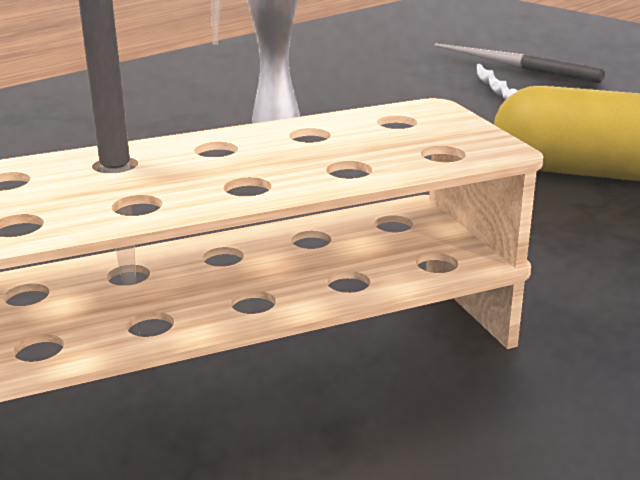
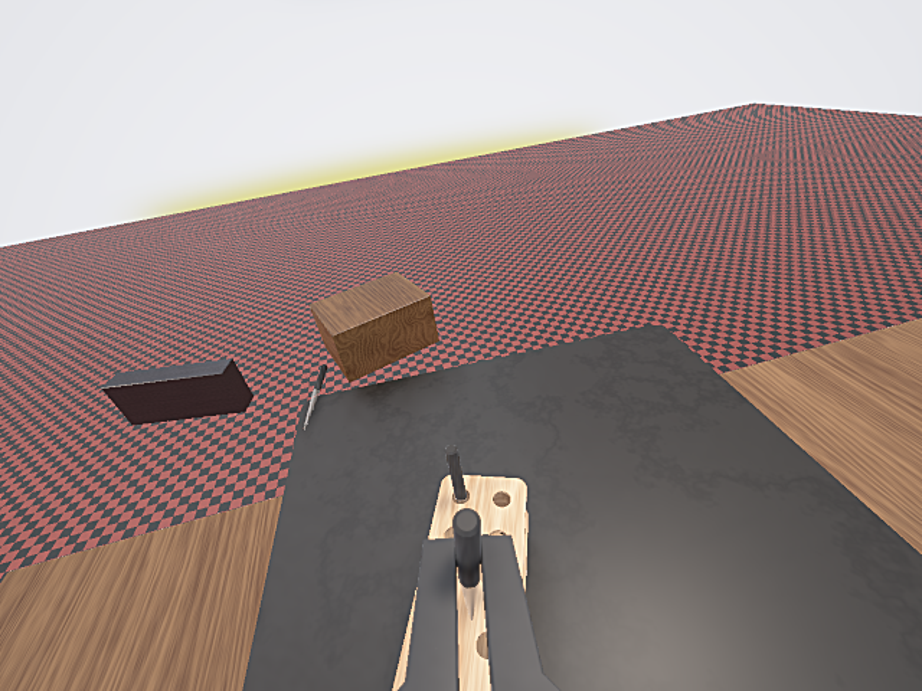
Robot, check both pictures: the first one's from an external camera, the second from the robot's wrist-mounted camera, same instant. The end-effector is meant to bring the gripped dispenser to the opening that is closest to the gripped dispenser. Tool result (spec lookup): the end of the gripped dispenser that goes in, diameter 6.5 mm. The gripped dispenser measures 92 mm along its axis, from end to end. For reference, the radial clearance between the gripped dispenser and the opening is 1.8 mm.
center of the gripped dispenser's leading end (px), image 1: (215, 44)
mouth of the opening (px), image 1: (216, 149)
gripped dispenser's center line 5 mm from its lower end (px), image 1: (215, 20)
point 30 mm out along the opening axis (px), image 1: (207, 19)
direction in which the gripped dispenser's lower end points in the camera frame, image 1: [-0.07, 0.95, 0.29]
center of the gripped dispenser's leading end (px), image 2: (471, 618)
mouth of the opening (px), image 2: (487, 645)
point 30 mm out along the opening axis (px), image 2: (480, 614)
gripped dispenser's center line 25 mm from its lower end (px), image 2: (470, 600)
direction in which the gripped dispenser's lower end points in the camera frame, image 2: [0.03, 0.71, 0.70]
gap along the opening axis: 25.5 mm
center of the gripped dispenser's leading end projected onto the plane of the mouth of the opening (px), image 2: (478, 644)
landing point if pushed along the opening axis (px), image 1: (221, 155)
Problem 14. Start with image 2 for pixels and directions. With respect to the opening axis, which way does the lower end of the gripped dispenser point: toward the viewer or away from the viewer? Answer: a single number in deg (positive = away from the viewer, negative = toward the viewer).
10
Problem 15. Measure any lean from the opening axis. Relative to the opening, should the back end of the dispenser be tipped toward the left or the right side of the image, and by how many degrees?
Toward the left side, 3 degrees
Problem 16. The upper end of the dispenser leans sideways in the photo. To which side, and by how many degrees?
Right, 3°
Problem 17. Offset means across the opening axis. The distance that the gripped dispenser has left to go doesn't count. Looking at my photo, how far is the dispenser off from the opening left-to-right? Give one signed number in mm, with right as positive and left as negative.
-3.7 mm
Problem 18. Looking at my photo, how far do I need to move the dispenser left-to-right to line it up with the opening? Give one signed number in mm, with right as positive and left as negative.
+3.7 mm
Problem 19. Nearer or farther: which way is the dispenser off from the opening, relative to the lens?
Farther
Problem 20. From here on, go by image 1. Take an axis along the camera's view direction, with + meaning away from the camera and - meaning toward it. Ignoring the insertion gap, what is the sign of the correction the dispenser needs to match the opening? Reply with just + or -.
+
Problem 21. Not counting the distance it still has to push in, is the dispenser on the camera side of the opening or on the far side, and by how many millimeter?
On the camera side, 3.8 mm.
